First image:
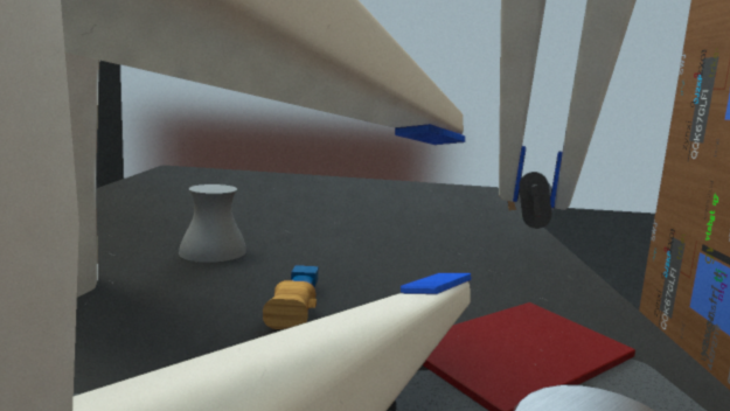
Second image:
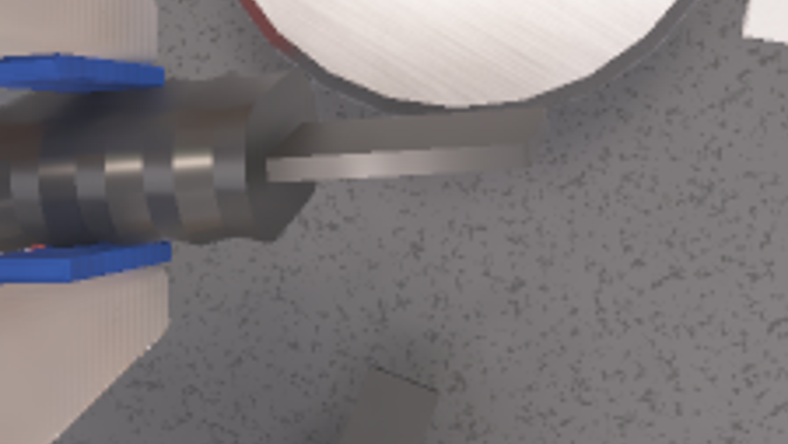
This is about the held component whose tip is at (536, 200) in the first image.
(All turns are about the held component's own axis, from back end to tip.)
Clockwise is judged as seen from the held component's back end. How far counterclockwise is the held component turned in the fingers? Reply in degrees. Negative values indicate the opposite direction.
-16
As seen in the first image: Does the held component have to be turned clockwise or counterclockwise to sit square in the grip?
clockwise
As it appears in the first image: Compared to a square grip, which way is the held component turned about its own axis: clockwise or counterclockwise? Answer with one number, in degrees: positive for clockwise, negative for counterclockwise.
-16
